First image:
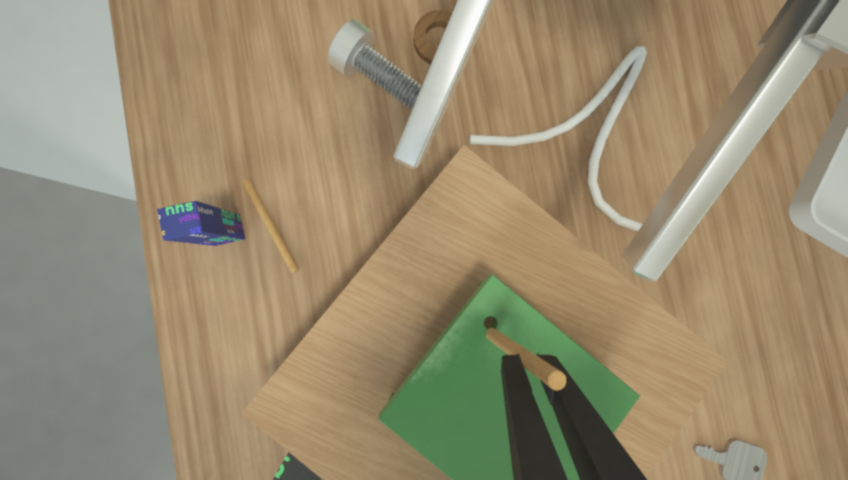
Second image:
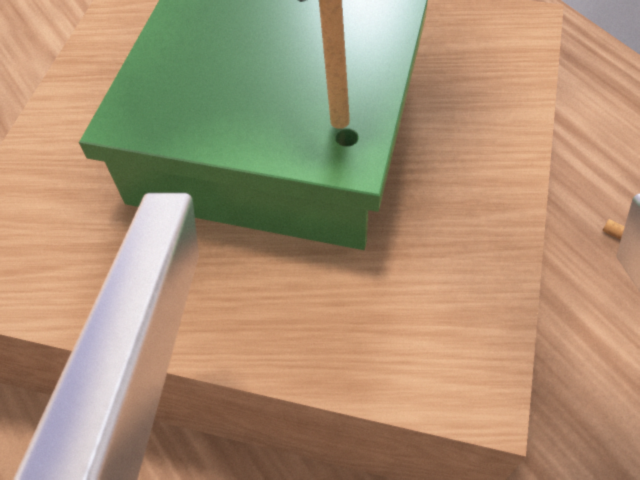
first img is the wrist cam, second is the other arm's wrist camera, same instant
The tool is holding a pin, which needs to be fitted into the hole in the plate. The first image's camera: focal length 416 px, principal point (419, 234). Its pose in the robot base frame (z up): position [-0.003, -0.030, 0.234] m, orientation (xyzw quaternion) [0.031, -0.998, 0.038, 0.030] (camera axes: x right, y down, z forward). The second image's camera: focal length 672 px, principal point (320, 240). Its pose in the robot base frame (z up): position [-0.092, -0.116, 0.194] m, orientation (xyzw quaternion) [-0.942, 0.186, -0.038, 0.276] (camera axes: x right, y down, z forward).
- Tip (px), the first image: (491, 333)
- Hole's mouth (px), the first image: (490, 323)
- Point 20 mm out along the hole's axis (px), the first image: (503, 330)
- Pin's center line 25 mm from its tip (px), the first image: (510, 347)
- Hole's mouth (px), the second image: (346, 137)
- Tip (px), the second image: (340, 122)
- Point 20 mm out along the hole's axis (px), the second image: (347, 81)
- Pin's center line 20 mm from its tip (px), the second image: (335, 64)
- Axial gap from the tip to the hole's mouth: 1.7 mm
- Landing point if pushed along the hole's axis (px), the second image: (340, 126)
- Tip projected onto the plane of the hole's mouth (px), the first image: (490, 333)
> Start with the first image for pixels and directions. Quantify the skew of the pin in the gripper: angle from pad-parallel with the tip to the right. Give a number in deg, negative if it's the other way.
-6
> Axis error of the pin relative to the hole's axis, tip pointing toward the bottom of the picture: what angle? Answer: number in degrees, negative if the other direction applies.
-2
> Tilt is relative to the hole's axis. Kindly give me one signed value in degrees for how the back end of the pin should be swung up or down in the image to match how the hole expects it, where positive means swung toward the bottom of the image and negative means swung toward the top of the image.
-2°
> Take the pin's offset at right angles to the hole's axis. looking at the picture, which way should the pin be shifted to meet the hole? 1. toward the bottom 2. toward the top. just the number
2
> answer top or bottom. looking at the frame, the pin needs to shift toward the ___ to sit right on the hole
top
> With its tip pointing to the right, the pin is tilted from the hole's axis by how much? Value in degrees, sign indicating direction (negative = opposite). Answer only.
-2
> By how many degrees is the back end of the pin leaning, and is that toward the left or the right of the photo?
2°, toward the right.
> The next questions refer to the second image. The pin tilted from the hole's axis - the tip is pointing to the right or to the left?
Right
